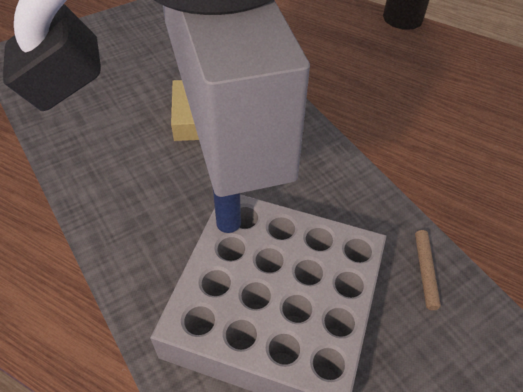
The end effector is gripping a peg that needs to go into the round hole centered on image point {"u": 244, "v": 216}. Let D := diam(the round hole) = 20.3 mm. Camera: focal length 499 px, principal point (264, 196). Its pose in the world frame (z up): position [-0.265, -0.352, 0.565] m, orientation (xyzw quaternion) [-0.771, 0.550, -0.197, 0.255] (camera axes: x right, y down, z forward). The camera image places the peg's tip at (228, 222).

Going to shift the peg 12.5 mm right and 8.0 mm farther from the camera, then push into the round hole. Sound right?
Yes. It's already straight, so go ahead.
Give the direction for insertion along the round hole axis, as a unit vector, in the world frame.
[0.00, 0.00, -1.00]
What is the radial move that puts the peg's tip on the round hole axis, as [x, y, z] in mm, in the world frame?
[12.1, -8.5, 0.0]
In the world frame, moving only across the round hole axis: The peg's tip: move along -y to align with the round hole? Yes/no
Yes
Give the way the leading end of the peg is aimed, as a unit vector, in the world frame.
[0.00, 0.00, -1.00]
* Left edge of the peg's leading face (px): (216, 223)
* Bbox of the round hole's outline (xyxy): [231, 205, 258, 227]
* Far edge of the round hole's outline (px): (244, 205)
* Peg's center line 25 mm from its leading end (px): (227, 202)
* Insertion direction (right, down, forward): [-0.02, 0.61, 0.79]
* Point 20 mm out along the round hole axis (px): (244, 200)
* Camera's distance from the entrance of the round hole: 38.0 cm
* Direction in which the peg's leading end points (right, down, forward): [-0.02, 0.61, 0.79]
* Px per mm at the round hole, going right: 1.3
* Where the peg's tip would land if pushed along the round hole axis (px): (228, 225)
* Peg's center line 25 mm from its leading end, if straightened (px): (227, 202)
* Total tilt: 0.0 degrees
